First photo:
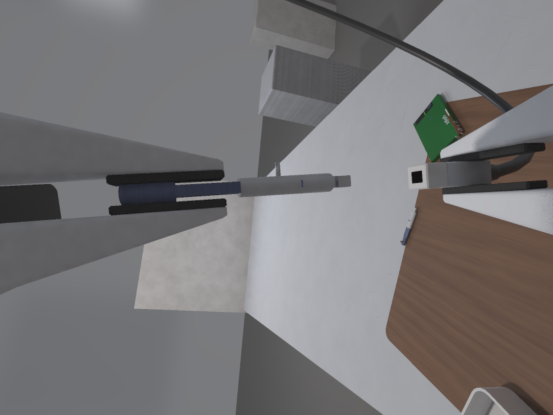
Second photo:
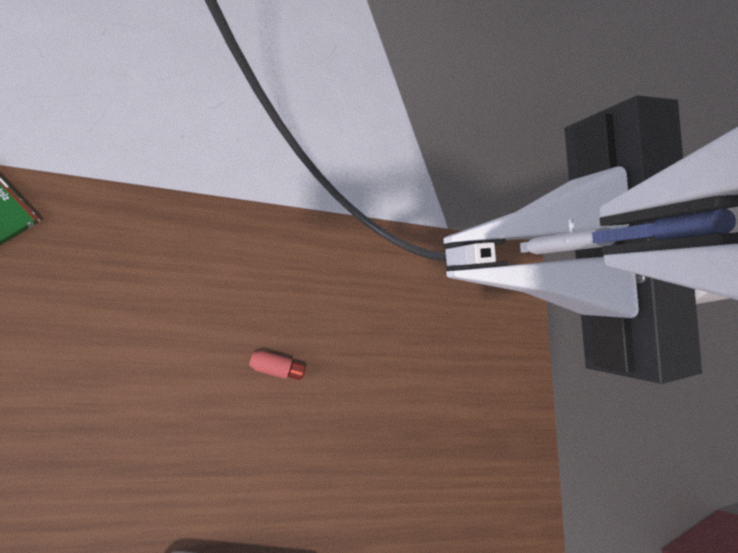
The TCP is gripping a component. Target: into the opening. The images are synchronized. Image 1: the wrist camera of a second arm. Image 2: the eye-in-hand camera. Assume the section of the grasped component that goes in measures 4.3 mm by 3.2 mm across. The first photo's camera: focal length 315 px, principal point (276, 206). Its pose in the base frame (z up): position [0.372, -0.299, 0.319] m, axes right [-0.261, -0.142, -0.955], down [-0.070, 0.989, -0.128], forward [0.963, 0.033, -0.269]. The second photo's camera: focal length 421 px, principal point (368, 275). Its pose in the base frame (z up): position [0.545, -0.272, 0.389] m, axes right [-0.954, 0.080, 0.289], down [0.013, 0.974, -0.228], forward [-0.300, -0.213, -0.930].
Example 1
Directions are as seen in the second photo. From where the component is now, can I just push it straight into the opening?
Yes. It's lined up and straight, so guide it straight in.
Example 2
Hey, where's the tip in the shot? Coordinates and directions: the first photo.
(347, 181)
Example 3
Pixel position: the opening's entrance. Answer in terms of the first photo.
(416, 177)
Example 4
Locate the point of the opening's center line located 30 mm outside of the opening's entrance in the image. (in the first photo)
(326, 182)
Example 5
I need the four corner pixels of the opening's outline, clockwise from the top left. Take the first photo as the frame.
(411, 171), (422, 170), (422, 182), (411, 183)
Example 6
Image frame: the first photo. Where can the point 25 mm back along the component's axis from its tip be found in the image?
(262, 186)
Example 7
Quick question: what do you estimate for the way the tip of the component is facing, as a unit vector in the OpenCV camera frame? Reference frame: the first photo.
[0.96, -0.08, 0.26]
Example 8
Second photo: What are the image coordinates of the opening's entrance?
(485, 252)
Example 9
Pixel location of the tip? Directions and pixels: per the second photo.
(525, 247)
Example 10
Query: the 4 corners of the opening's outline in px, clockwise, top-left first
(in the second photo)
(479, 248), (490, 247), (491, 257), (480, 258)
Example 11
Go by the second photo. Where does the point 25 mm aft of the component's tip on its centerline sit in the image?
(585, 239)
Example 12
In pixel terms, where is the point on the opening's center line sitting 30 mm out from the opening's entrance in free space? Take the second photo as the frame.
(539, 245)
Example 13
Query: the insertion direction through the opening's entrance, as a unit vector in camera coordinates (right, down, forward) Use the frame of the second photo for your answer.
[-0.30, 0.03, 0.95]
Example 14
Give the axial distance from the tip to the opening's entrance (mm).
23.4
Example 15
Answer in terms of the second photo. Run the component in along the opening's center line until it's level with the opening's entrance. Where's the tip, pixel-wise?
(485, 252)
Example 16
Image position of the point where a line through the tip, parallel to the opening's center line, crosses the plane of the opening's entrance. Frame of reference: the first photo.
(416, 177)
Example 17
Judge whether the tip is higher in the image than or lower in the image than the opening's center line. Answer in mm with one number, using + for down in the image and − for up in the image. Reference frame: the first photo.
0.0
